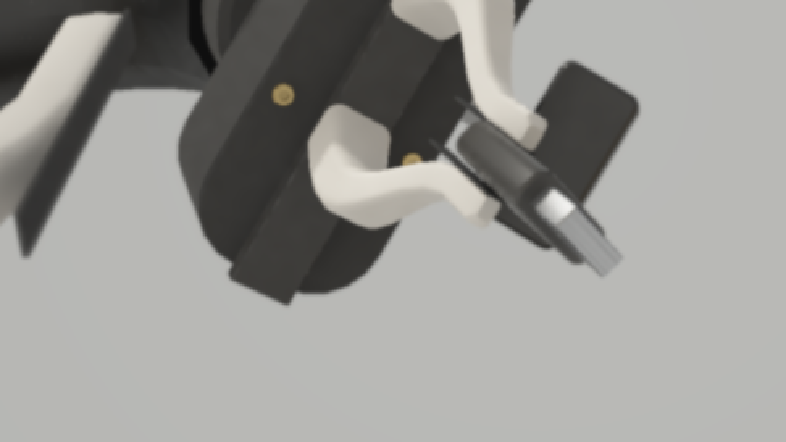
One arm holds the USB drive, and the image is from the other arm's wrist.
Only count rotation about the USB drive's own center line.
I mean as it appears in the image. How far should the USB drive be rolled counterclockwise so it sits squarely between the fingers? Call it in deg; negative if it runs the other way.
17

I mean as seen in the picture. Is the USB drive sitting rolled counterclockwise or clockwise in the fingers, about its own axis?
clockwise

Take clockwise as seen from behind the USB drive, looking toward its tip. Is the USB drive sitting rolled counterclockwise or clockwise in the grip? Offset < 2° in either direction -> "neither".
counterclockwise

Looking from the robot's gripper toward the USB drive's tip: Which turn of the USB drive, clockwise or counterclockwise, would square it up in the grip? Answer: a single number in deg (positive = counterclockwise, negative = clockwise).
-17
